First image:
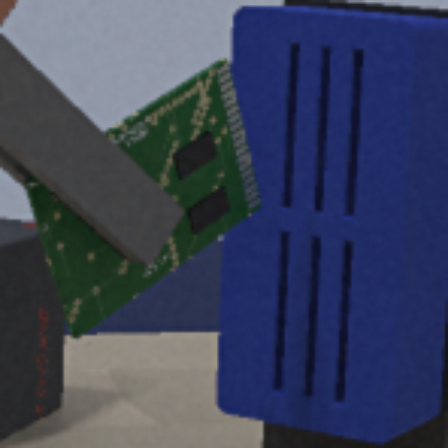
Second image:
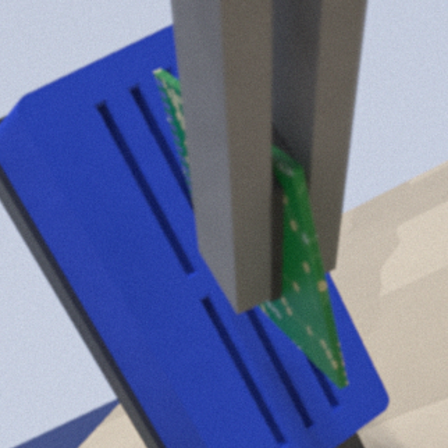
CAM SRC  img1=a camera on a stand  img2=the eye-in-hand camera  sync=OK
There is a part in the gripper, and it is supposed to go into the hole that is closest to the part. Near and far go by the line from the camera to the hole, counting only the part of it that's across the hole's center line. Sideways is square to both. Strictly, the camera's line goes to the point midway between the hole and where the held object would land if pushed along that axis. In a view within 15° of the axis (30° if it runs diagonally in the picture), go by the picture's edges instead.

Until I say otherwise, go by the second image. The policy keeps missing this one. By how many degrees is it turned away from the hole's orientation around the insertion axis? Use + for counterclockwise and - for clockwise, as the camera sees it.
-2°
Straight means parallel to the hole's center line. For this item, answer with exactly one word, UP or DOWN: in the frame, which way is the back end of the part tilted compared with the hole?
DOWN
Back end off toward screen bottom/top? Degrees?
Toward screen bottom, 25°
